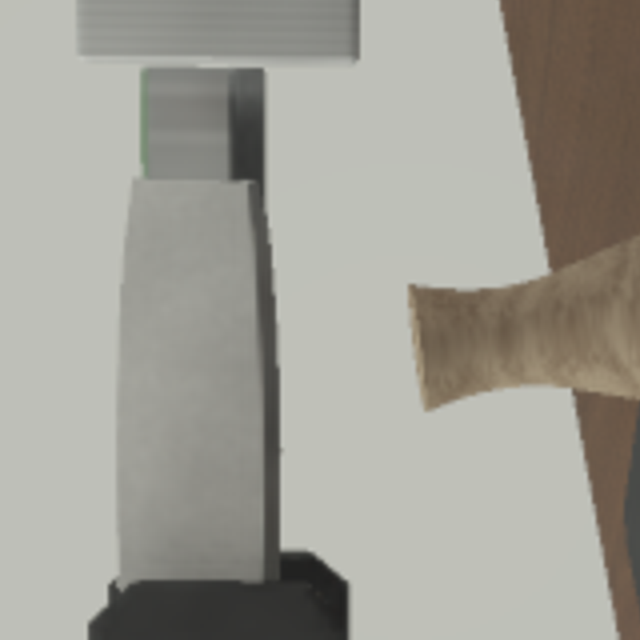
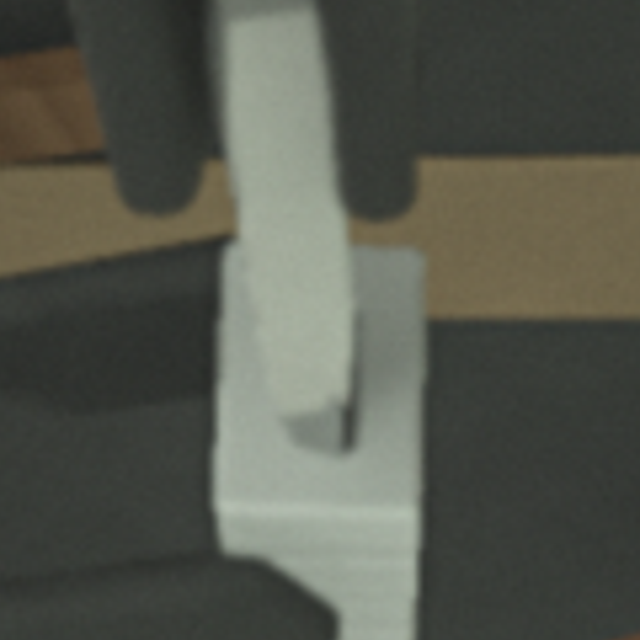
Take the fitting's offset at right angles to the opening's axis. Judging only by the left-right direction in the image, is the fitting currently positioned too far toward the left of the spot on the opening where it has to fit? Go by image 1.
Yes
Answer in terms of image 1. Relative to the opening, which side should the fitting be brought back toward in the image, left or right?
Right
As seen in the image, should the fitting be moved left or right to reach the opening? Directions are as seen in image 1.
Right
